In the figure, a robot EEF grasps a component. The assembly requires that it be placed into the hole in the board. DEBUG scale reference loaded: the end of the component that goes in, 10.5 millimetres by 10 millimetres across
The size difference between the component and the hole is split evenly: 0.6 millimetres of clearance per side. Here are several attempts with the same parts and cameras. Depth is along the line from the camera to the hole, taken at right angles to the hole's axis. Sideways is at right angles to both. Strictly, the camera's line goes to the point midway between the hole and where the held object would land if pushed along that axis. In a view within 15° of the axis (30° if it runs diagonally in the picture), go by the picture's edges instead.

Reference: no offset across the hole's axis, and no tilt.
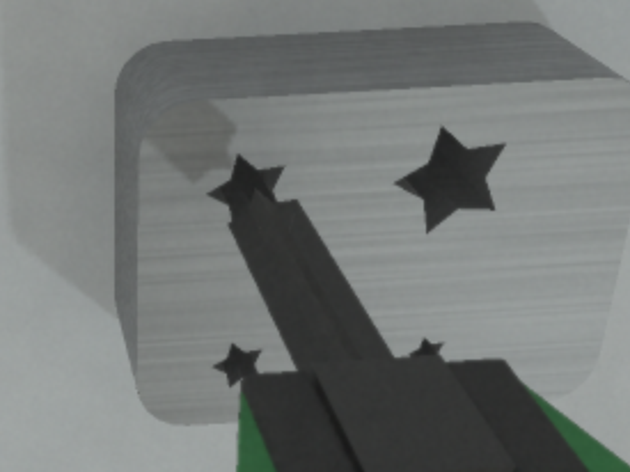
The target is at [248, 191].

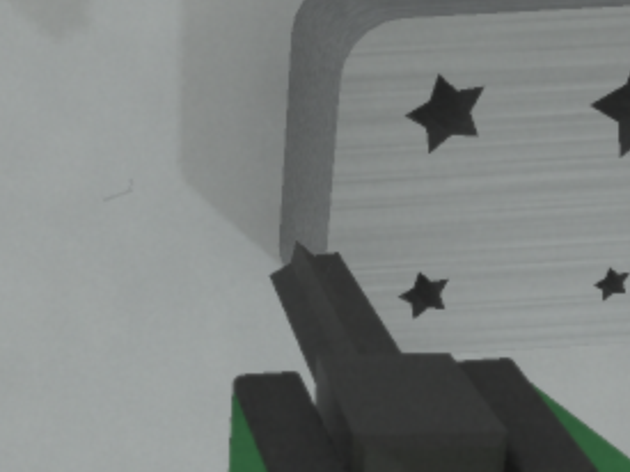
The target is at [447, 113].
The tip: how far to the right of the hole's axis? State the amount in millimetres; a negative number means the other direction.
-24
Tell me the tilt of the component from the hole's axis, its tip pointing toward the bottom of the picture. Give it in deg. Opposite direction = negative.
6.5
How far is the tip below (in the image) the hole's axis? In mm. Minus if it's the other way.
19
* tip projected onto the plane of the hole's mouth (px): [280, 231]
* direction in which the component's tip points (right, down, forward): [0.05, -0.38, 0.92]

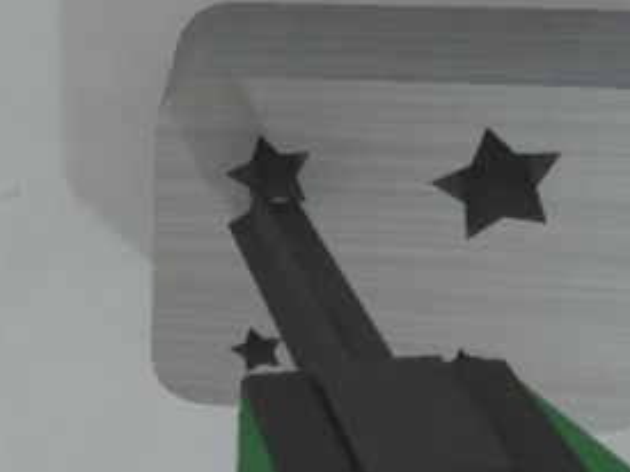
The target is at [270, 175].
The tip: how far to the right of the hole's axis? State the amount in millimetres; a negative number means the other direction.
0
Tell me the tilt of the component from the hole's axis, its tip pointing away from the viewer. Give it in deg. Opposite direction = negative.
4.5
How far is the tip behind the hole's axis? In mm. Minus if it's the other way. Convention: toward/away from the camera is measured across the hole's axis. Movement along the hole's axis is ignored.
5
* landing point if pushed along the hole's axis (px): [266, 208]
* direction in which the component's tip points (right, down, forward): [-0.06, -0.52, 0.85]

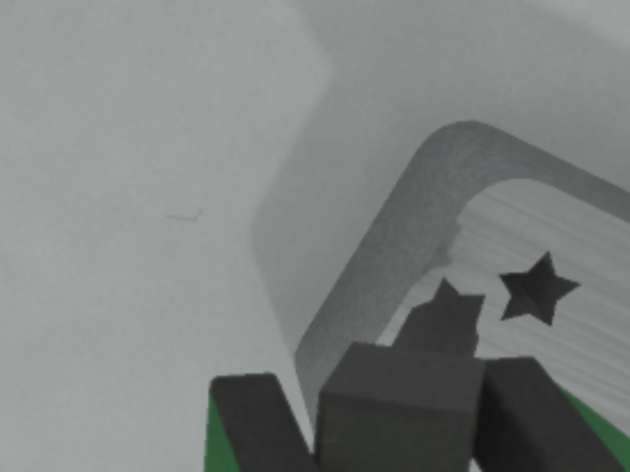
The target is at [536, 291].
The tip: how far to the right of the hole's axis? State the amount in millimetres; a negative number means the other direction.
-14
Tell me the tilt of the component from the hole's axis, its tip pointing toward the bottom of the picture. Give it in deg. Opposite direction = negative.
10.1
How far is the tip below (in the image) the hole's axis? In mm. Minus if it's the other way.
1
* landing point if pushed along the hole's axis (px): [439, 292]
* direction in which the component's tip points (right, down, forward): [0.38, -0.27, 0.89]

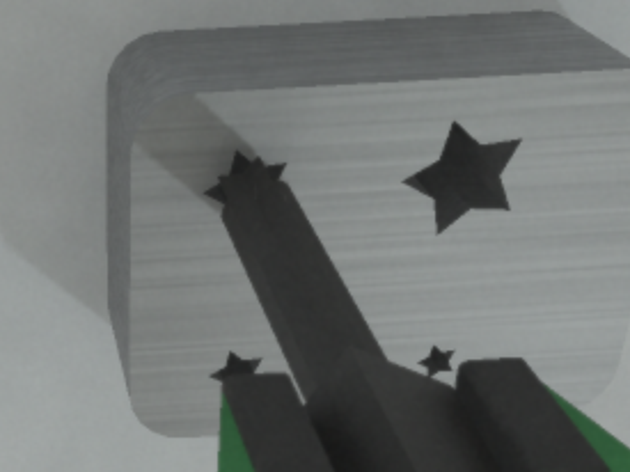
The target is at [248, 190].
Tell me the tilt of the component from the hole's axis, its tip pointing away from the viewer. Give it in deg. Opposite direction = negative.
-6.0
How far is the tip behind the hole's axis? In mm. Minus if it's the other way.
0
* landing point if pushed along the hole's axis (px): [248, 188]
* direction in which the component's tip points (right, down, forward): [-0.10, -0.60, 0.79]
